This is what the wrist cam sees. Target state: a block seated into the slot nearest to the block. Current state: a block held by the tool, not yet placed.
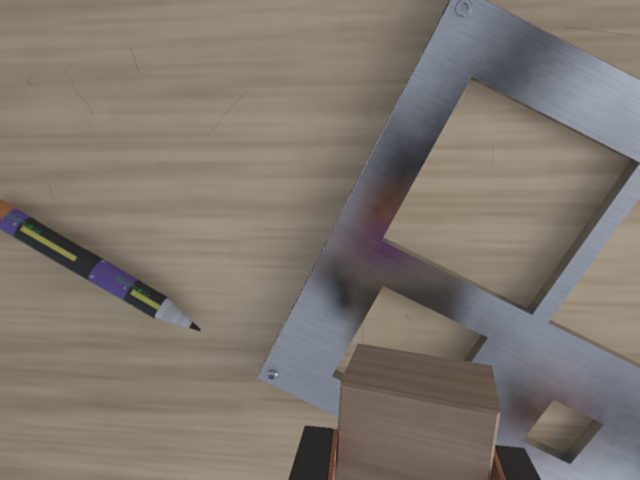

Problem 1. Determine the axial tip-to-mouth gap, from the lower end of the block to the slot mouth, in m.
0.0319 m

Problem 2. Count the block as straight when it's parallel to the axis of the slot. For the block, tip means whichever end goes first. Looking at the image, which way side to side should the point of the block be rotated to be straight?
Left

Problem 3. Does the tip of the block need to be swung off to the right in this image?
No.

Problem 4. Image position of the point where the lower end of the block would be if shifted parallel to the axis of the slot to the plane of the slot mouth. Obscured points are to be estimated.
(409, 363)

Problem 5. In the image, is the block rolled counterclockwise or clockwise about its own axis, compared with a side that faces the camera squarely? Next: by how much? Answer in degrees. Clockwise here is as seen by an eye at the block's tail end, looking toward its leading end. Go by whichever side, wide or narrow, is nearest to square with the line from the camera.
counterclockwise, 1 degree

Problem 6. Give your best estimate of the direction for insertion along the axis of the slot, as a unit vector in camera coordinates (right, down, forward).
[0.11, -0.29, 0.95]

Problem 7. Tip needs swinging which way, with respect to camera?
Toward the camera.

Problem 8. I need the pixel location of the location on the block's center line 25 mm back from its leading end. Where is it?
(410, 455)

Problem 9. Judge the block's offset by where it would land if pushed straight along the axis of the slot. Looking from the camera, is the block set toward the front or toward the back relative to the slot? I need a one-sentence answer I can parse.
It is set toward the back.

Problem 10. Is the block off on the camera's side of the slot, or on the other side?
the other side

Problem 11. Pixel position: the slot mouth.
(407, 357)

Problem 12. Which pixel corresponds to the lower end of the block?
(416, 411)

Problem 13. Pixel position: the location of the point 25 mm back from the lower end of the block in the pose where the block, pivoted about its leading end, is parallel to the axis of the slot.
(423, 461)

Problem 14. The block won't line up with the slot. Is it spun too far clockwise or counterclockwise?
It's spun 24° too far counterclockwise.

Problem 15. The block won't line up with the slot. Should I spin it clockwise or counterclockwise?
Spin it 24° clockwise.

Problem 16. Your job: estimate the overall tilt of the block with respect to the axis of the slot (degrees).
10 degrees
